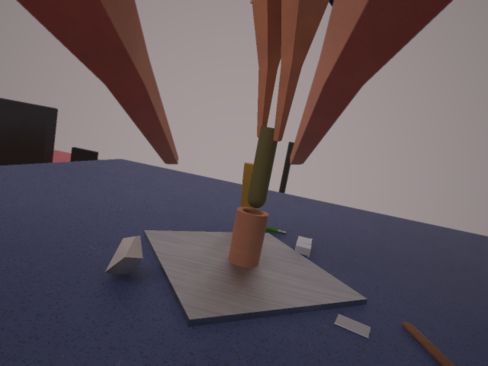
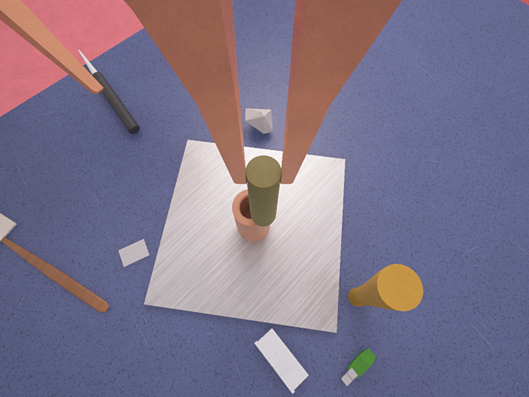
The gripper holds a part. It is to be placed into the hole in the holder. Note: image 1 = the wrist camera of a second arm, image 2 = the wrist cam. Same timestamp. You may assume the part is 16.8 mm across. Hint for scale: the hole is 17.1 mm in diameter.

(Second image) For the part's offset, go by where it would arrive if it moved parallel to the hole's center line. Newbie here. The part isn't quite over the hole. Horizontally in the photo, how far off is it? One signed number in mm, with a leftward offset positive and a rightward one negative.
-7.6 mm

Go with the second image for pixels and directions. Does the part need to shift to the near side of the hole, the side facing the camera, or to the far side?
far

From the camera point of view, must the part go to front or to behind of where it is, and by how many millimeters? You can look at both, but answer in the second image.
To behind, 8.6 mm

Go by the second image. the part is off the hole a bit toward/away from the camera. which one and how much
toward, 8.6 mm
